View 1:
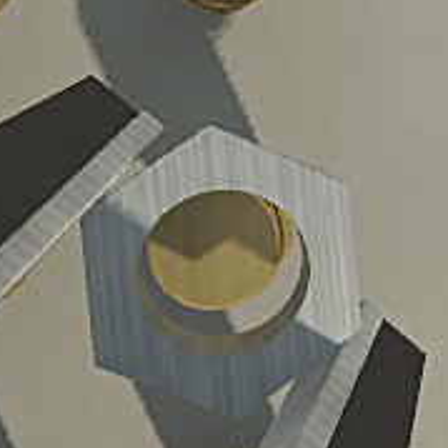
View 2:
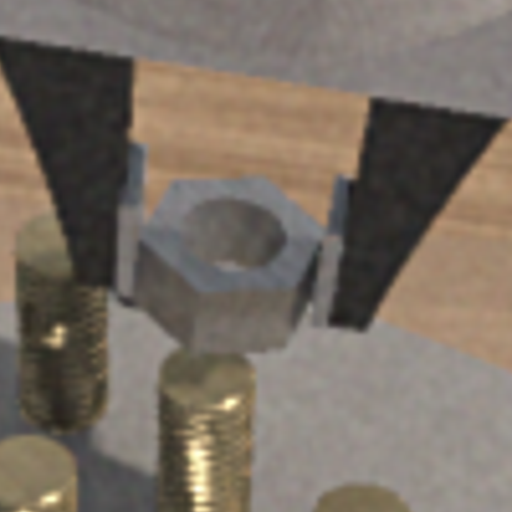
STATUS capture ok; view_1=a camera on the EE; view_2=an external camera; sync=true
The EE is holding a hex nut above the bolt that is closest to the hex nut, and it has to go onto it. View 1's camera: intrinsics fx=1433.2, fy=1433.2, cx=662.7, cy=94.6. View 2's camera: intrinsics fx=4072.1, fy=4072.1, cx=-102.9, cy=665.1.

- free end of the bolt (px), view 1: (214, 245)
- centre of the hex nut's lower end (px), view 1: (223, 259)
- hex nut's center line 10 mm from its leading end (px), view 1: (224, 272)
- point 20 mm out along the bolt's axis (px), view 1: (190, 259)
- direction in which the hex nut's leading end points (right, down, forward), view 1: [-0.30, 0.01, 0.95]
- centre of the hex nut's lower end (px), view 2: (223, 298)
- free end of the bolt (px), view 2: (206, 373)
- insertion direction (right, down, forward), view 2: [0.04, 0.66, 0.75]
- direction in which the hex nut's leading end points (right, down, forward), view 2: [-0.05, 0.67, 0.74]
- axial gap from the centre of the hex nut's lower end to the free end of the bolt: 0.0118 m
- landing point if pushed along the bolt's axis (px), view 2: (221, 370)
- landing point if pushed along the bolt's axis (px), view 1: (234, 250)
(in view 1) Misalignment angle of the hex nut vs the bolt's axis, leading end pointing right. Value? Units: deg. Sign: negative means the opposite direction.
-5.0
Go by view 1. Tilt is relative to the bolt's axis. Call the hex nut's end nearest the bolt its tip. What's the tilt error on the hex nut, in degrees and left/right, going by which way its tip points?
5.0° left
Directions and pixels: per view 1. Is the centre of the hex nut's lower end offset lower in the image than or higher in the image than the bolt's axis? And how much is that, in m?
lower, 0.0005 m
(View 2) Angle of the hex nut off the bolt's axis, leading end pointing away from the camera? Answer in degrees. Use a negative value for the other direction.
-1.0
